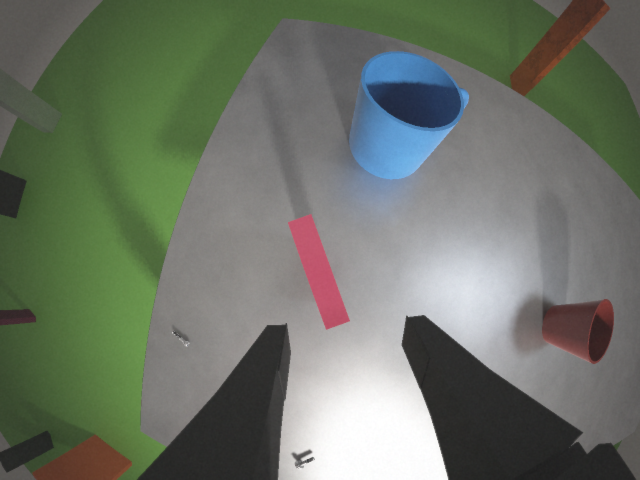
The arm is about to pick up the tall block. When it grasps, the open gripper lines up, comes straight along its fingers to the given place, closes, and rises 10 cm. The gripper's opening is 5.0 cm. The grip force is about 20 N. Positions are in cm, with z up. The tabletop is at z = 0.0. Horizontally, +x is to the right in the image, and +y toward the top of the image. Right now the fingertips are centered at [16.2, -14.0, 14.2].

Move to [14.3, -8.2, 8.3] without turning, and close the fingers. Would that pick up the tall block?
Yes

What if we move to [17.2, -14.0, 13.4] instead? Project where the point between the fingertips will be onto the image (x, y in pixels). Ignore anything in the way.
[367, 331]

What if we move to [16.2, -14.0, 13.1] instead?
[345, 331]
